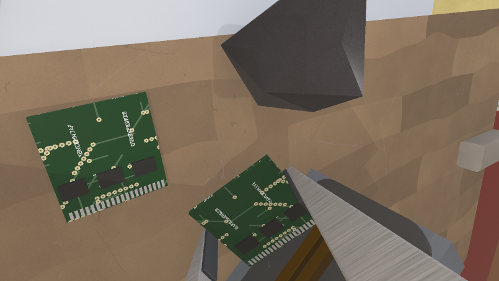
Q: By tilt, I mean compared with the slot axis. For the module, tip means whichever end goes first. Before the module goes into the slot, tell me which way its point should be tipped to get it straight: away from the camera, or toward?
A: Away
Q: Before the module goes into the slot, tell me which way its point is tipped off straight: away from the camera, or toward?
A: Toward
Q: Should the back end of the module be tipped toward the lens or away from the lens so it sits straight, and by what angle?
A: Toward the lens, 6°
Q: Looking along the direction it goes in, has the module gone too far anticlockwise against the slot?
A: No
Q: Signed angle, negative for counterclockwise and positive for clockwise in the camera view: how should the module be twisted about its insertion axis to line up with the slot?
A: -20°
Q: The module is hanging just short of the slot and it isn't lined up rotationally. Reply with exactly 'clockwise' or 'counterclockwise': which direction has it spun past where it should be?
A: clockwise
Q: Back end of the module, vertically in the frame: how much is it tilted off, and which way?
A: 5°, up
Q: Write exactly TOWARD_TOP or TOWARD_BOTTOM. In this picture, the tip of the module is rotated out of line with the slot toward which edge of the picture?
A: TOWARD_BOTTOM
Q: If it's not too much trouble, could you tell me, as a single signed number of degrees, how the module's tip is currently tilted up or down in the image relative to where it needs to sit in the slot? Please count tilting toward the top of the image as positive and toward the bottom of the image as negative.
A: -5°
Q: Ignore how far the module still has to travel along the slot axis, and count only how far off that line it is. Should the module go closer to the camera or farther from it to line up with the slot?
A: Closer
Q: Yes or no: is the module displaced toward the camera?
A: No
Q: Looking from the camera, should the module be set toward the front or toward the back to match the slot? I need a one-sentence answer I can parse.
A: It should be set toward the front.
